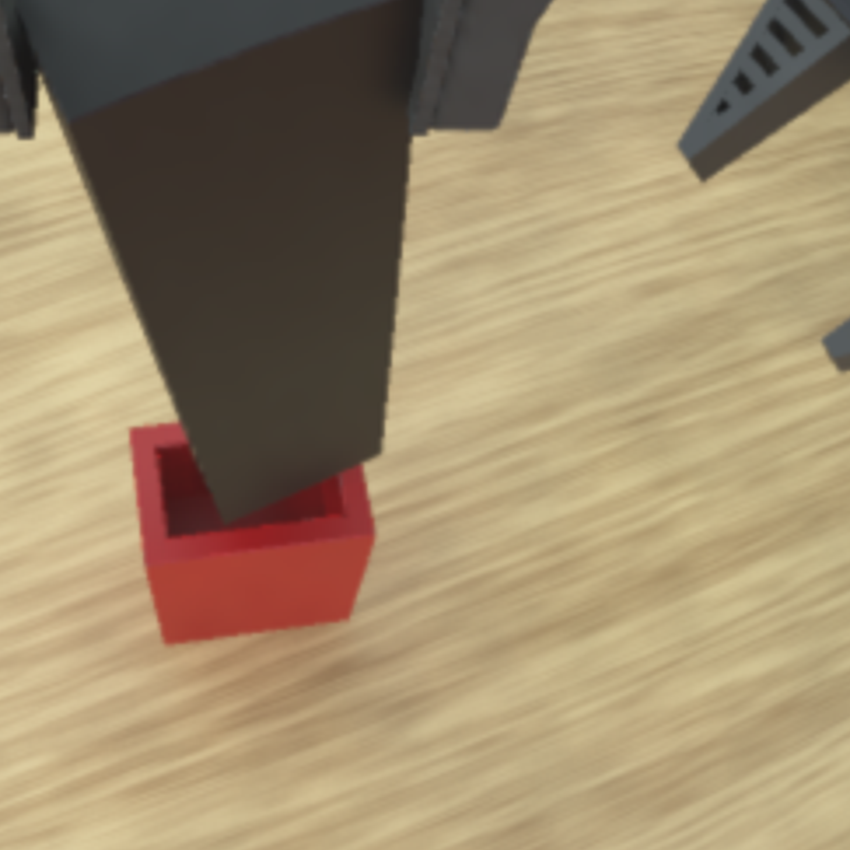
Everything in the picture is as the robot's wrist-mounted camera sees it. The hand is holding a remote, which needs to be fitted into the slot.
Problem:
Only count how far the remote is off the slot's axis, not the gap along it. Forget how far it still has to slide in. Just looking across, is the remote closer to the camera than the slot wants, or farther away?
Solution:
farther away
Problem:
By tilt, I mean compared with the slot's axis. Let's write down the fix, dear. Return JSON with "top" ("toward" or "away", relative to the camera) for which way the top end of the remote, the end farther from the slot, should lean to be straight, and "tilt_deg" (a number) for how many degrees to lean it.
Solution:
{"top": "away", "tilt_deg": 7}
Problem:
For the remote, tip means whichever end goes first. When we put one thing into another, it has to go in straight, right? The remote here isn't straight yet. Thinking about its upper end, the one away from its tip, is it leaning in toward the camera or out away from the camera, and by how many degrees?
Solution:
In toward the camera, 7 degrees.
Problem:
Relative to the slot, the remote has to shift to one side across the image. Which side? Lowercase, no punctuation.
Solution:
left
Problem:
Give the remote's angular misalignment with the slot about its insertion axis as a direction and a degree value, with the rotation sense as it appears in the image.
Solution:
anticlockwise 15 deg
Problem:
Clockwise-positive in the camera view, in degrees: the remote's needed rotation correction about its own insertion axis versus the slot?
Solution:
15°
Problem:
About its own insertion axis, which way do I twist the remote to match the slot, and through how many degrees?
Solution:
Clockwise, through 15 degrees.
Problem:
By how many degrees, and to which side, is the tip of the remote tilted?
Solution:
5° to the right
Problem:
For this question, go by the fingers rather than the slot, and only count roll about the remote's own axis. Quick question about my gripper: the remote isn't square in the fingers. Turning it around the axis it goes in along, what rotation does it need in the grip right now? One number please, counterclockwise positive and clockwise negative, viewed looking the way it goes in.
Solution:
-23°
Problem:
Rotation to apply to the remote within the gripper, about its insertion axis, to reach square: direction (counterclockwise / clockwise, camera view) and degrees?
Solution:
clockwise, 23°
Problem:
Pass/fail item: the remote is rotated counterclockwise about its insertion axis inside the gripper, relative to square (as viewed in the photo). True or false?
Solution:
True
